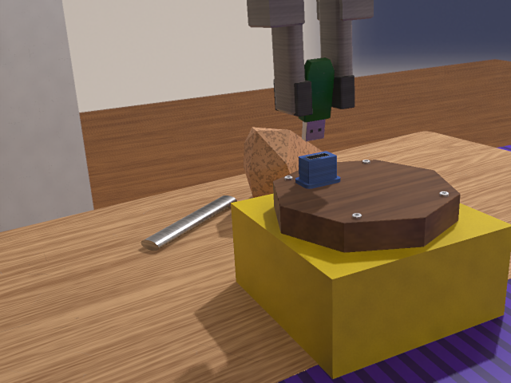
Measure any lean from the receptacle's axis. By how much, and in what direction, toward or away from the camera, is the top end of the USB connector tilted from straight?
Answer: 8° toward the camera

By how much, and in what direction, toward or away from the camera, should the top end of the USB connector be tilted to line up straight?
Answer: 8° away from the camera

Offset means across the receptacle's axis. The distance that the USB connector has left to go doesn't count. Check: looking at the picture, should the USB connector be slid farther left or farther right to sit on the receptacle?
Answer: Farther right

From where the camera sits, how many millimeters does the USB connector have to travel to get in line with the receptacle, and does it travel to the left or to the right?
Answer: 2.5 mm, to the right

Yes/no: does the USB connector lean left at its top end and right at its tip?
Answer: no

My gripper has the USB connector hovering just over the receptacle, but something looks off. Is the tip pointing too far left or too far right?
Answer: Too far left.

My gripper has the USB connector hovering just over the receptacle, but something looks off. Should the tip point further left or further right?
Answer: Further right.
